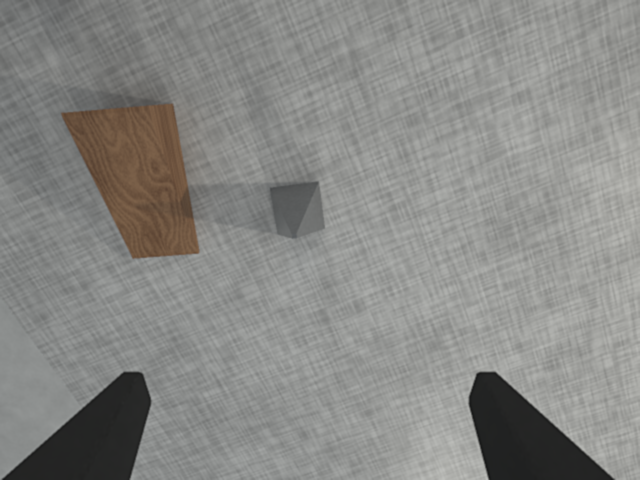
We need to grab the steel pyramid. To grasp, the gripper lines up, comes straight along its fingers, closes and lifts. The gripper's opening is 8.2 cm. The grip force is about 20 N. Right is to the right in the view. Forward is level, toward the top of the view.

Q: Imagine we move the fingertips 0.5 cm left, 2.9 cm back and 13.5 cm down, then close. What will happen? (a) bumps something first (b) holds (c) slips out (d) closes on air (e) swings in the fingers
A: d
